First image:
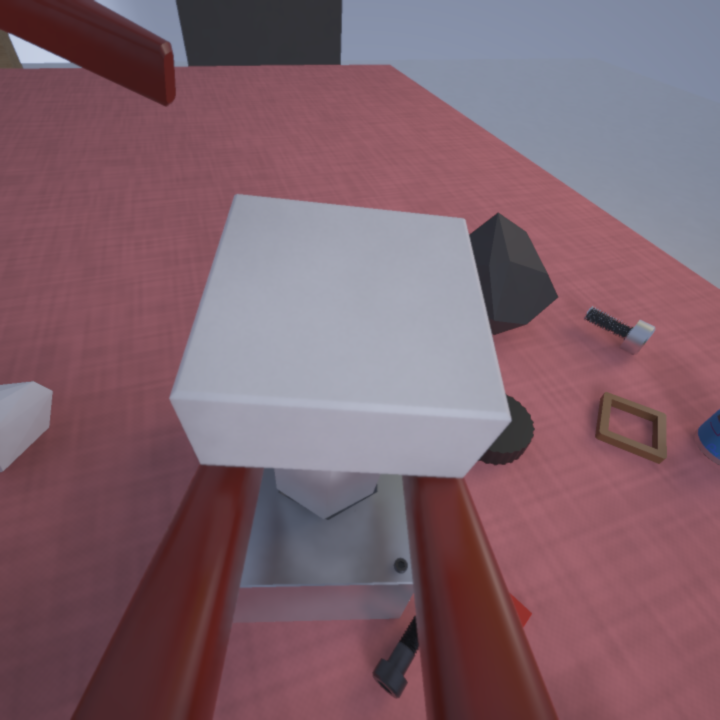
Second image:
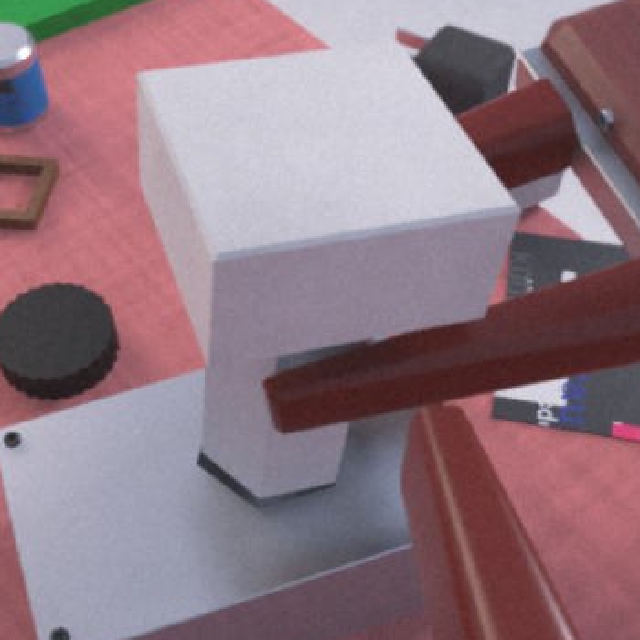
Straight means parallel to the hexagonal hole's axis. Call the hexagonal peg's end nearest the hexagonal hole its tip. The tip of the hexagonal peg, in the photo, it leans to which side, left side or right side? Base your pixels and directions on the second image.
left

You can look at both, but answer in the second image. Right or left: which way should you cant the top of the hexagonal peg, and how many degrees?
Left, 6 degrees

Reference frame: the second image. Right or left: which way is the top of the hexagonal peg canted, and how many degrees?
Right, 6 degrees

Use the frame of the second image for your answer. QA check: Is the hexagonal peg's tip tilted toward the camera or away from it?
The tip is tilted 5° toward the camera.

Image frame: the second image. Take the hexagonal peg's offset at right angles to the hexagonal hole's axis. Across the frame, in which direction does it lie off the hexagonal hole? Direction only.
right

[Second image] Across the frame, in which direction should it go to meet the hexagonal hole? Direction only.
left

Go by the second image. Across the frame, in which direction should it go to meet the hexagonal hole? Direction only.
left

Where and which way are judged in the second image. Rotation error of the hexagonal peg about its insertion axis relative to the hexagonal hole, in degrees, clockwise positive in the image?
+2
